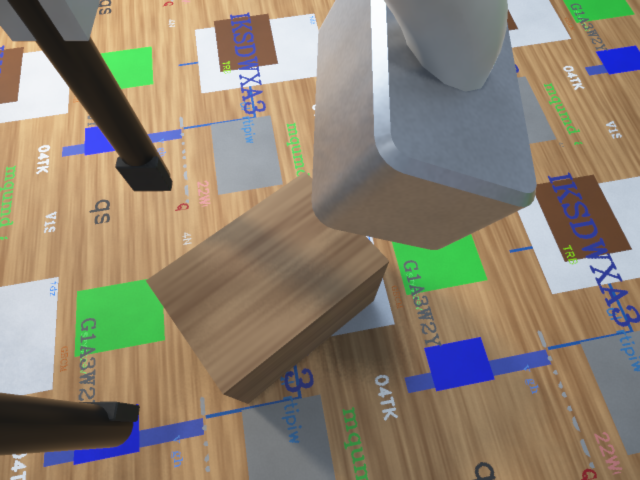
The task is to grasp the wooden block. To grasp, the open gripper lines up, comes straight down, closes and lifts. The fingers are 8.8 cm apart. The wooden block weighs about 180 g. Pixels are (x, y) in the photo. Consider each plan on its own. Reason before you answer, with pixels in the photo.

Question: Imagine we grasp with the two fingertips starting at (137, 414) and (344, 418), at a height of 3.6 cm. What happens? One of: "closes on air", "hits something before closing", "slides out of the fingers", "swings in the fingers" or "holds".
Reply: Way in: clear.
The fingers overlap it by 1.7 cm from their tips.
They meet a corner or a slope.
That's too steep for friction to hold.
Answer: slides out of the fingers

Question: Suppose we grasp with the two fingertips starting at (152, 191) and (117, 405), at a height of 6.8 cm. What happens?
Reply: Way in: clear.
Between the pads: nothing. They close 0.7 cm short of it.
Answer: The fingers miss it, and close on air.
